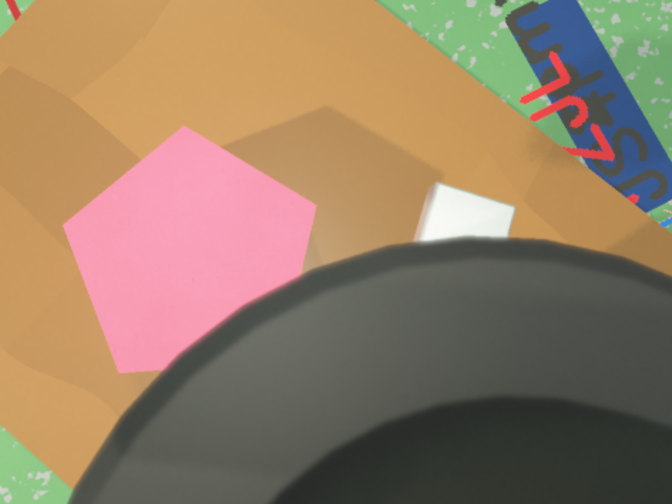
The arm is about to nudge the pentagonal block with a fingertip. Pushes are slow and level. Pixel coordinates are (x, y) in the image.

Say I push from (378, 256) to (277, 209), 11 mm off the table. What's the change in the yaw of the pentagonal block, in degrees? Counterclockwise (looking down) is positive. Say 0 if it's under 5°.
14
